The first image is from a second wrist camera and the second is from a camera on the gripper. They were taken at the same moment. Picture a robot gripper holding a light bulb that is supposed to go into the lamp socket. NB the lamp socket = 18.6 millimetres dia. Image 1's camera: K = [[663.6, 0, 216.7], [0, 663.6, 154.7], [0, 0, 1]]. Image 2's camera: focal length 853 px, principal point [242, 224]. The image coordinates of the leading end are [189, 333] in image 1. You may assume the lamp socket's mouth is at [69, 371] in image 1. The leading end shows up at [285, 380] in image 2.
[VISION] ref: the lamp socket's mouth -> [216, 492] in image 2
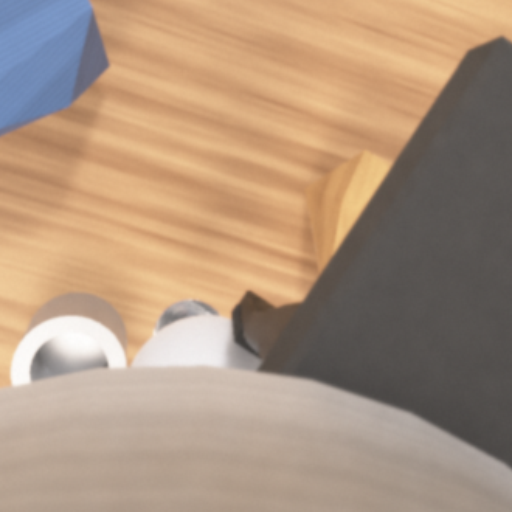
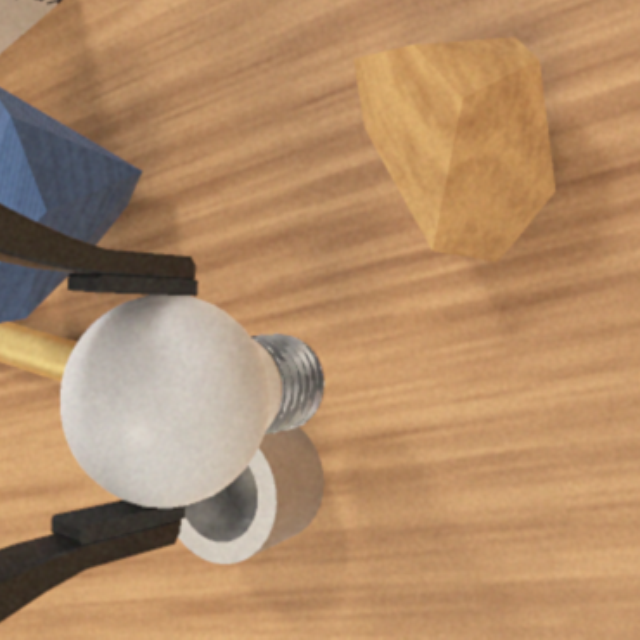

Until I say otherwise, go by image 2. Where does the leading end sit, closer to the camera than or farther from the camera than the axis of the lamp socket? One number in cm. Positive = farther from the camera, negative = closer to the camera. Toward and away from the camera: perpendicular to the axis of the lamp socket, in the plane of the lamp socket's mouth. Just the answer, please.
-2.44
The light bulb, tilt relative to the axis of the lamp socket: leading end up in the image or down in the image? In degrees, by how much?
0°
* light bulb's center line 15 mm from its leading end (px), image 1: [195, 358]
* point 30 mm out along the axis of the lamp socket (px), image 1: [54, 434]
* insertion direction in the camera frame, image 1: [-0.13, -0.07, 0.99]
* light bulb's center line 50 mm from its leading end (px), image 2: [100, 407]
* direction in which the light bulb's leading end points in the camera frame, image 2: [0.52, 0.09, 0.85]
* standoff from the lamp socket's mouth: 0.67 cm
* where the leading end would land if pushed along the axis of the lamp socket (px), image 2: [302, 378]
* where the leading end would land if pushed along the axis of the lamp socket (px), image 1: [187, 323]
